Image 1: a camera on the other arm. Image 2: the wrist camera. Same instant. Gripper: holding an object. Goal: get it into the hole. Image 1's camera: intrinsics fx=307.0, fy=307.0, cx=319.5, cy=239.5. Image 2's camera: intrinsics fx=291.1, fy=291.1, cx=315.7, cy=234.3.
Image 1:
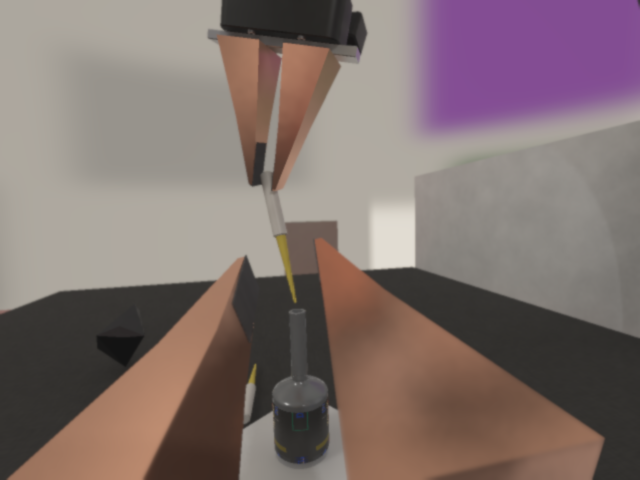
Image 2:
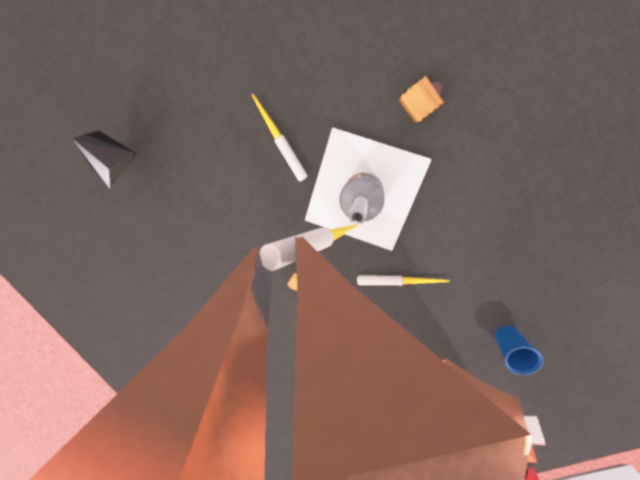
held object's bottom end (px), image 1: [295, 302]
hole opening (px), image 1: [297, 311]
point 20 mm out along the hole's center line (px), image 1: [296, 284]
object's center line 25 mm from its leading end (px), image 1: [287, 268]
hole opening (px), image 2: [357, 217]
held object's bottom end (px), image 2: [357, 225]
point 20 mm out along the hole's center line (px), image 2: [355, 225]
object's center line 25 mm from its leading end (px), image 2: [343, 230]
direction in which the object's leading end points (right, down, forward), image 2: [0.47, -0.16, 0.87]
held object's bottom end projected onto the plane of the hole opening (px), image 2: [357, 222]
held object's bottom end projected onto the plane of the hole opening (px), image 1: [295, 312]
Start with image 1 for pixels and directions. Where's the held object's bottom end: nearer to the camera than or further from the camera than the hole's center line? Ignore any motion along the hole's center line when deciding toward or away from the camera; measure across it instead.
nearer
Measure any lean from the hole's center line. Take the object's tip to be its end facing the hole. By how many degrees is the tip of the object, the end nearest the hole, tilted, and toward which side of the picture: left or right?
11° to the right
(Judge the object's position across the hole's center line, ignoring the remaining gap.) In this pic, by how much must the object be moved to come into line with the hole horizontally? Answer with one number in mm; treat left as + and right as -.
-1.2 mm
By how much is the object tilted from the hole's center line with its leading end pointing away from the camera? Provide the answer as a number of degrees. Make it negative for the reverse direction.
-15
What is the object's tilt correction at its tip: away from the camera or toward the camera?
The tip needs 15° away from the camera.
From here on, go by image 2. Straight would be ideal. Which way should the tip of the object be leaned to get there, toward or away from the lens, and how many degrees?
Toward the lens, 4°
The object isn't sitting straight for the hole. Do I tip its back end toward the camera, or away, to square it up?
Away
